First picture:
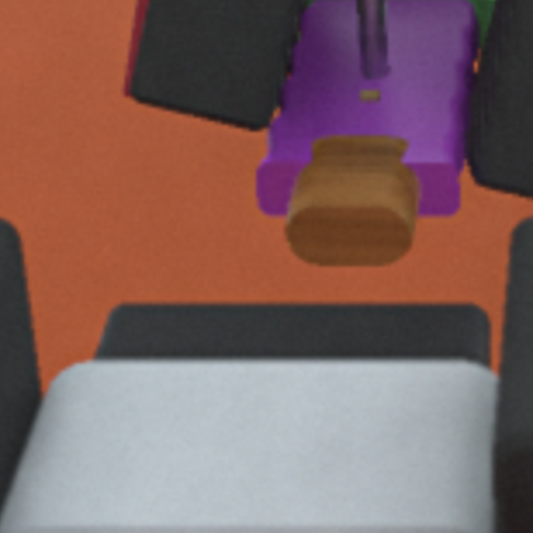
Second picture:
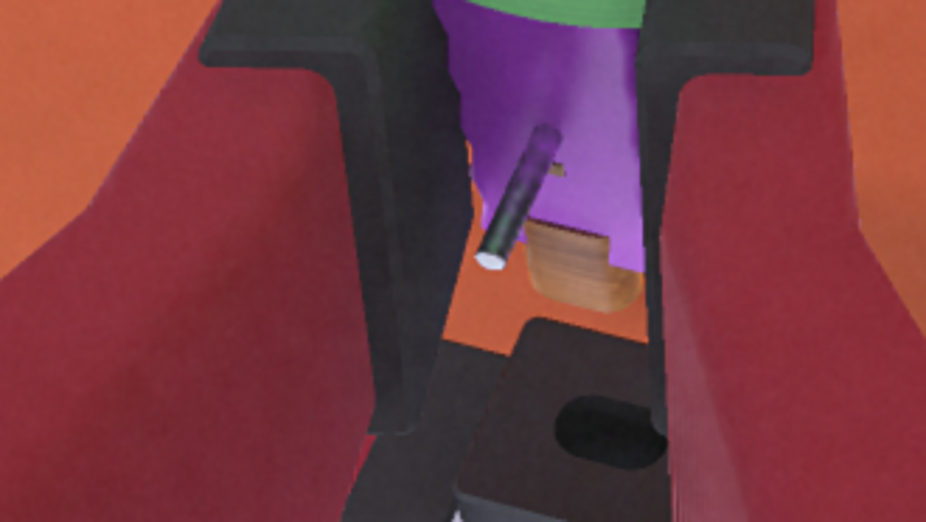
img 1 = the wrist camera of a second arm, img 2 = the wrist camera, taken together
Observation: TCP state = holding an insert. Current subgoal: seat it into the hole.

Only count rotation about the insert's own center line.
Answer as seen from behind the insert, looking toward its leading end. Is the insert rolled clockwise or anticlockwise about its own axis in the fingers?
Clockwise

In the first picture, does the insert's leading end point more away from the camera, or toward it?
Toward
